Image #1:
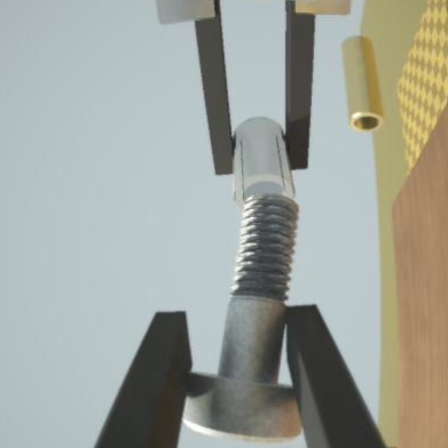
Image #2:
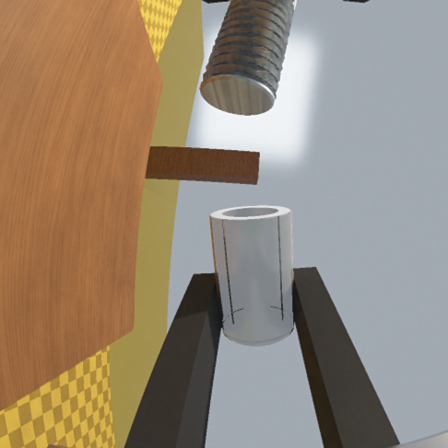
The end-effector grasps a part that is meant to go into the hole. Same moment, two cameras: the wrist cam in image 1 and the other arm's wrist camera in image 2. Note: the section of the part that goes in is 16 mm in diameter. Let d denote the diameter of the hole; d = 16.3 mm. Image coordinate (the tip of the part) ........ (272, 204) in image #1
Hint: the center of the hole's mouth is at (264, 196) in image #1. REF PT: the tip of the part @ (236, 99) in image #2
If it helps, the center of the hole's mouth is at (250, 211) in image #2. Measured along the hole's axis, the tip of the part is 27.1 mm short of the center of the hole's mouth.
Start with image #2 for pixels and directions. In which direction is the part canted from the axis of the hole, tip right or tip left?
left
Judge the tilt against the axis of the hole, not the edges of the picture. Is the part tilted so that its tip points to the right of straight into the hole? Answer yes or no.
no
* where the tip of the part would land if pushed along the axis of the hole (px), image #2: (242, 230)
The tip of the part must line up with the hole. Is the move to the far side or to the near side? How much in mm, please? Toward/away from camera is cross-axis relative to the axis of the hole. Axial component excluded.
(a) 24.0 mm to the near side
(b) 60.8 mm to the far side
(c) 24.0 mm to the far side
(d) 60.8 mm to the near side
c
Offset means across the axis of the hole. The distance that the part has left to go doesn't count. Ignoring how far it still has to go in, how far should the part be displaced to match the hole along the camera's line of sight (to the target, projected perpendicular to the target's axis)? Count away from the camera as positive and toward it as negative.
+24.0 mm
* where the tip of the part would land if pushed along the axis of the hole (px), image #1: (265, 146)
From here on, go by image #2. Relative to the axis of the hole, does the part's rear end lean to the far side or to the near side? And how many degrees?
far side, 17°
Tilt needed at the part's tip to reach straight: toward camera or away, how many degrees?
Away, 17°
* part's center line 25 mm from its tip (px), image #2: (260, 15)
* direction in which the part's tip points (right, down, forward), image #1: [0.13, -0.95, 0.30]
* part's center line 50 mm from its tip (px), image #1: (246, 384)
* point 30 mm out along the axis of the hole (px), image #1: (270, 261)
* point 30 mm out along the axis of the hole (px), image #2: (245, 106)
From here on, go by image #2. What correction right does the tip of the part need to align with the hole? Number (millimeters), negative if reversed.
2.2
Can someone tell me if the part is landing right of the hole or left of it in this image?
It's landing left of it.
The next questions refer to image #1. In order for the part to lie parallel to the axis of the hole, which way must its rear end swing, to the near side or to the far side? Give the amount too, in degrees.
near side, 17°
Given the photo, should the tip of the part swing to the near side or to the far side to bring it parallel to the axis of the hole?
far side
